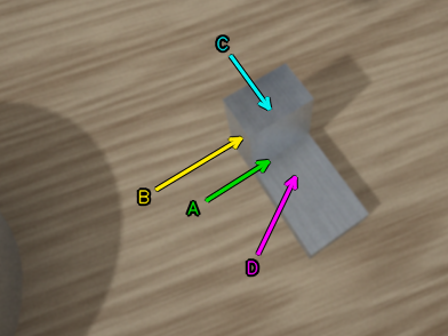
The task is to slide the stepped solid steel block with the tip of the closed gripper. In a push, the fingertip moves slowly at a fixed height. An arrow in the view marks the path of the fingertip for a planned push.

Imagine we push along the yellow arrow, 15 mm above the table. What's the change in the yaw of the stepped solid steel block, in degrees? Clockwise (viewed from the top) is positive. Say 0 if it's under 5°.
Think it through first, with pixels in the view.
The push goes from (156, 189) to (240, 138).
In the view, it goes mostly right.
The center of mass is at (283, 147).
The push's line passes above the center of mass.
Pushing right, above the center of mass, turns it clockwise.
Answer: 11
